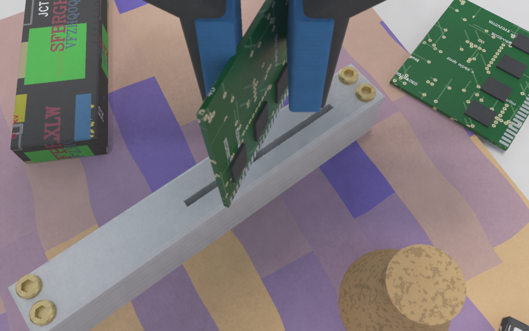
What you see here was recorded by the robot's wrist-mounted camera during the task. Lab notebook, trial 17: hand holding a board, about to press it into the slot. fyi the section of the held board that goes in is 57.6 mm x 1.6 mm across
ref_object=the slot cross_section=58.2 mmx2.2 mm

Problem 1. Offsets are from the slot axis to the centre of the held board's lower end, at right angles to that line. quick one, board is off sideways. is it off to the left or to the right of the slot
to the right
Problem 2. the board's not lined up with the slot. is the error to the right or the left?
to the right
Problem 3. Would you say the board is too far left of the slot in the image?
No
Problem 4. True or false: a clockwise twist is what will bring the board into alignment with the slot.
True
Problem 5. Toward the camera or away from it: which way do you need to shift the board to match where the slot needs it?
Toward
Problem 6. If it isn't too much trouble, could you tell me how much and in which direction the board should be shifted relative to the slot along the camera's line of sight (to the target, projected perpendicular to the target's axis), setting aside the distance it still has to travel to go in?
5 mm toward the camera
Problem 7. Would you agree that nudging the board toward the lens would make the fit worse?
No
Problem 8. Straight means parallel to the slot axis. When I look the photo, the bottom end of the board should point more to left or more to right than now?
left
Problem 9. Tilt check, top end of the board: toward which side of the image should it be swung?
Right
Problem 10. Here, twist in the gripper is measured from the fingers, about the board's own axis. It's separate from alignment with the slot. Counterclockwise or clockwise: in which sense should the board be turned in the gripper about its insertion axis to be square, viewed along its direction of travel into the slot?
Counterclockwise
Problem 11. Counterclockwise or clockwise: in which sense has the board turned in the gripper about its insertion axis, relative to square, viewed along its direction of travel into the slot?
Clockwise
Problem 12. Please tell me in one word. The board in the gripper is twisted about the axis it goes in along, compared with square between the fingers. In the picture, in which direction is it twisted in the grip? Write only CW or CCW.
CW
